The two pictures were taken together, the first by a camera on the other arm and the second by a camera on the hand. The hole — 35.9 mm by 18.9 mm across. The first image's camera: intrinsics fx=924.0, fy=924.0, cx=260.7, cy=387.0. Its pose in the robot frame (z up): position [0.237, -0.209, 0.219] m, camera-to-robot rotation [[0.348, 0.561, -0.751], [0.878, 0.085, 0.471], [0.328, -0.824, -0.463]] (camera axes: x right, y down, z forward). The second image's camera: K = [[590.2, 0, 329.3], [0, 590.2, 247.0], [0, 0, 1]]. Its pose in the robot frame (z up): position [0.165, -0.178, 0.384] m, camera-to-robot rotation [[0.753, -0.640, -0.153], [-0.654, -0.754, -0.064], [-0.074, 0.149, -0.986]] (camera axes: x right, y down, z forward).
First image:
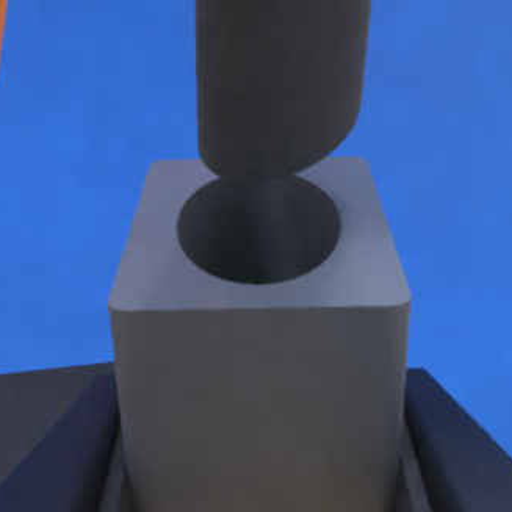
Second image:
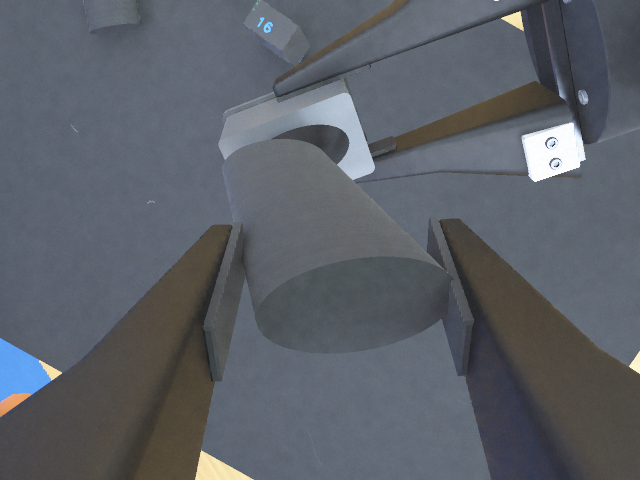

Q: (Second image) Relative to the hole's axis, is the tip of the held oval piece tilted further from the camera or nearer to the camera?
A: further

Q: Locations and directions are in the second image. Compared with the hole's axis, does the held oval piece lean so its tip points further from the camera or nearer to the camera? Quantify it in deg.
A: 6° further

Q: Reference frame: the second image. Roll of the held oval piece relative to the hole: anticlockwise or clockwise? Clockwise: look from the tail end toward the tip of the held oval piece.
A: clockwise

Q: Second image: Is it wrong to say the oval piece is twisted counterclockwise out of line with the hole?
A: Yes

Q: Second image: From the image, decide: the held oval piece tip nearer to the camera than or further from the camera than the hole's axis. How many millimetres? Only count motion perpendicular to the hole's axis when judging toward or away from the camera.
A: 0.5 mm nearer

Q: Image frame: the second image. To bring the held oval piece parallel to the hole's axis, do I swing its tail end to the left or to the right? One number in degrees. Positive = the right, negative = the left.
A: -8

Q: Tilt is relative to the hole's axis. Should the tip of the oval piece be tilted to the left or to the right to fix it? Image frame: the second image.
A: The tip should be tilted to the right.
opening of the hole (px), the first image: (258, 219)
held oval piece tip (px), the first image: (282, 115)
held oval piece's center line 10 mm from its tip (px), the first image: (287, 28)
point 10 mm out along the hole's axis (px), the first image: (256, 132)
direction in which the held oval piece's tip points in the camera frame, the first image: [-0.03, 0.75, 0.66]
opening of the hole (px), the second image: (298, 156)
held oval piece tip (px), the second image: (275, 165)
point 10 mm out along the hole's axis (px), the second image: (299, 166)
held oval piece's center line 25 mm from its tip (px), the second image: (287, 185)
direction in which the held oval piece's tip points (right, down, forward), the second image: [-0.22, -0.35, 0.91]
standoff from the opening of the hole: 10.0 mm
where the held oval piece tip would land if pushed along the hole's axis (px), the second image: (275, 155)
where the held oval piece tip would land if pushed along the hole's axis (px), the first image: (283, 198)
